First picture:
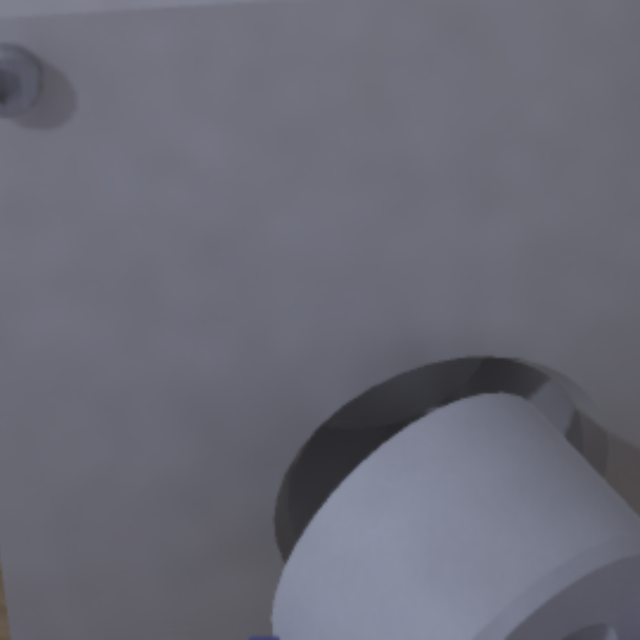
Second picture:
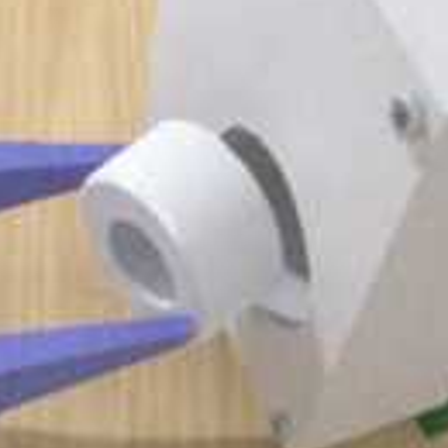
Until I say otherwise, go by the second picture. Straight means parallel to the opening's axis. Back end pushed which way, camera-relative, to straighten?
Away from the camera.
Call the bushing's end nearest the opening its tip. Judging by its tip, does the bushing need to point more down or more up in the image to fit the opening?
down
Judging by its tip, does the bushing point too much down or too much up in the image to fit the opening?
up
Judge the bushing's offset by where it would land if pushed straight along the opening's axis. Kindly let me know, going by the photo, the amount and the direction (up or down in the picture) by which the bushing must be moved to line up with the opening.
Down, 7 mm
